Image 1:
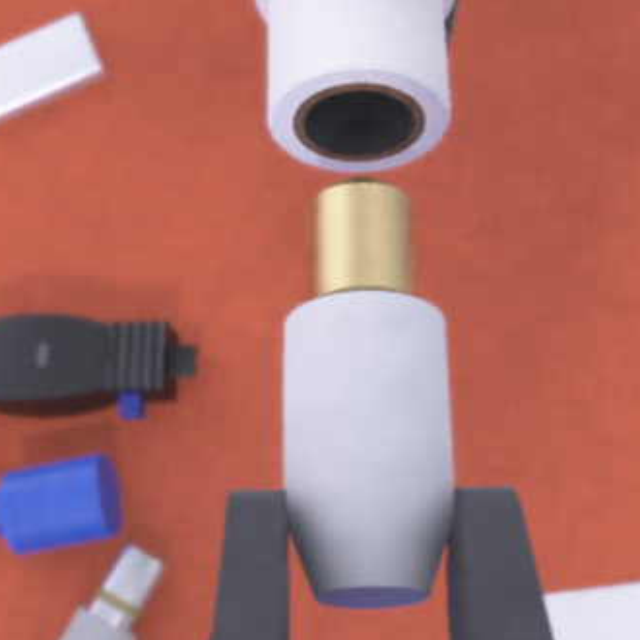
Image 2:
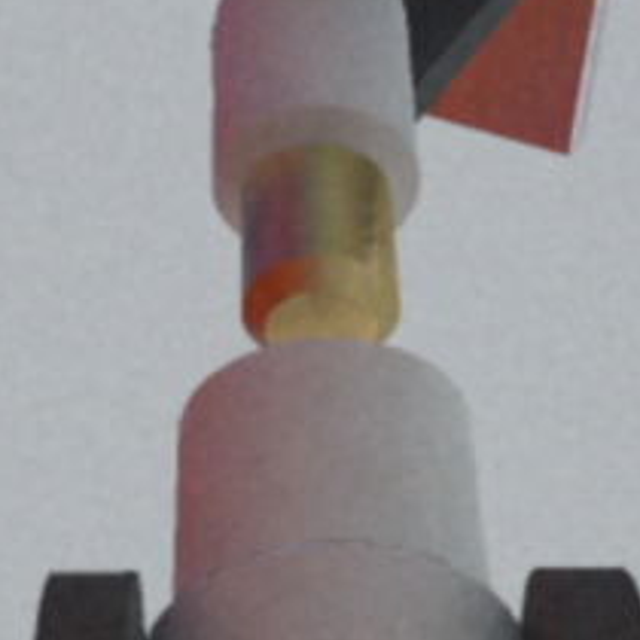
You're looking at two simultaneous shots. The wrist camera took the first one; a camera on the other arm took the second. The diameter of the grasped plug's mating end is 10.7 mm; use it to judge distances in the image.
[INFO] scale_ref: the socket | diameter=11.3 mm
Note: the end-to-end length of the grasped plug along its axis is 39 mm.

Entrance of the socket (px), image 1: [359, 124]
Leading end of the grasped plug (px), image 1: [361, 198]
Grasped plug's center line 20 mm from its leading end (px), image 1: [366, 386]
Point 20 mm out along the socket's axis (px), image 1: [363, 301]
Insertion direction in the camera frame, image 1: [-0.02, -0.92, 0.39]
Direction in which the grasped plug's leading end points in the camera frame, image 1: [-0.02, -0.92, 0.39]
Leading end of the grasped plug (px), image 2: [321, 330]
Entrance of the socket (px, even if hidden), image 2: [325, 432]
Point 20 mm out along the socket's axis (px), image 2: [316, 212]
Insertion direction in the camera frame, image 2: [0.02, 0.76, -0.65]
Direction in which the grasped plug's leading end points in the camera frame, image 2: [0.02, 0.76, -0.65]
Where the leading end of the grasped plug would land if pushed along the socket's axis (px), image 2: [325, 432]
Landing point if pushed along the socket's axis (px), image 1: [359, 124]
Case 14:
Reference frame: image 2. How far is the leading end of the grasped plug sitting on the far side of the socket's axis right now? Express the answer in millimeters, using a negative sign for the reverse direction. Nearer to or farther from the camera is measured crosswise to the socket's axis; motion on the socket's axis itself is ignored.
0.0
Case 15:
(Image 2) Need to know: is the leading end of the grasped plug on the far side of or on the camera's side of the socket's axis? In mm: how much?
0.0 mm
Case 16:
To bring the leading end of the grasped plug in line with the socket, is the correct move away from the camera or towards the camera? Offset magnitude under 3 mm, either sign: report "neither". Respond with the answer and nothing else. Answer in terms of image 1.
neither
